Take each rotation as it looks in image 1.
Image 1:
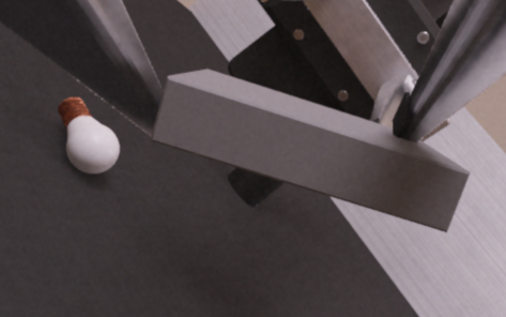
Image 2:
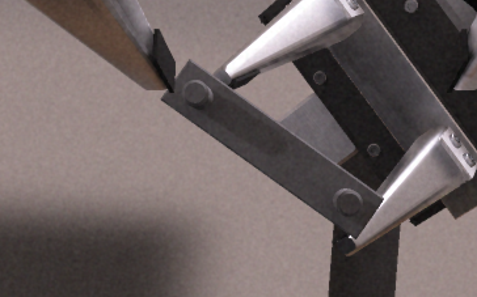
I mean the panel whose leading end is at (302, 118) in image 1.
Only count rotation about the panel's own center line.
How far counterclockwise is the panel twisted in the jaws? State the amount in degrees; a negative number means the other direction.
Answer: -18
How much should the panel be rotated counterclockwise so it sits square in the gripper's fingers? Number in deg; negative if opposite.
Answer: +18
